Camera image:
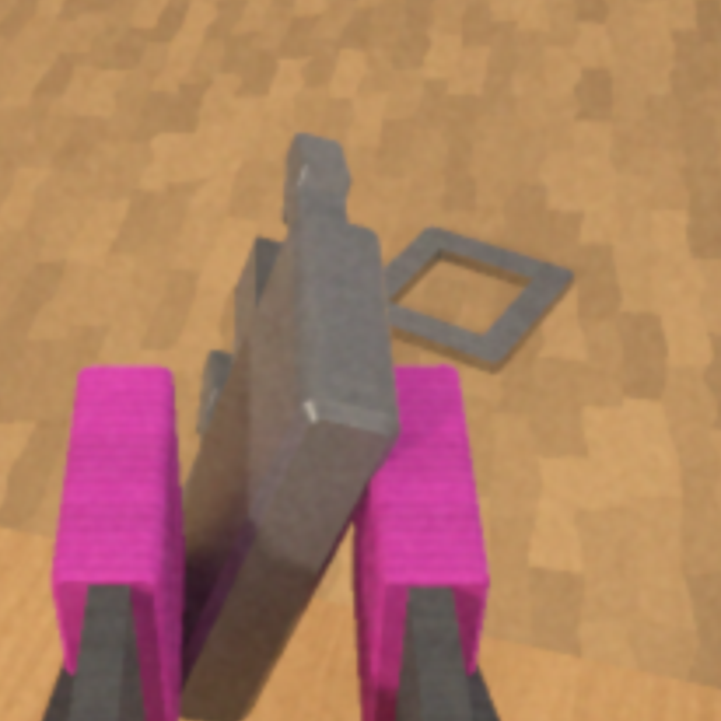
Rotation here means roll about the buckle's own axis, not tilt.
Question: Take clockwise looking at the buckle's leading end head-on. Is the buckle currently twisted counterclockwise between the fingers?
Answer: yes
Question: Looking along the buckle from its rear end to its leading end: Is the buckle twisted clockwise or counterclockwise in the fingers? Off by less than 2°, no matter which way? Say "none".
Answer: clockwise
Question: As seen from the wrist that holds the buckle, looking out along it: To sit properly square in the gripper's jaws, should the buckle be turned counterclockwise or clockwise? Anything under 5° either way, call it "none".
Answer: counterclockwise
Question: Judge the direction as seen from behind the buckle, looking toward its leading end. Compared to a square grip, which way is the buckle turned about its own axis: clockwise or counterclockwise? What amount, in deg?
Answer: clockwise, 18°
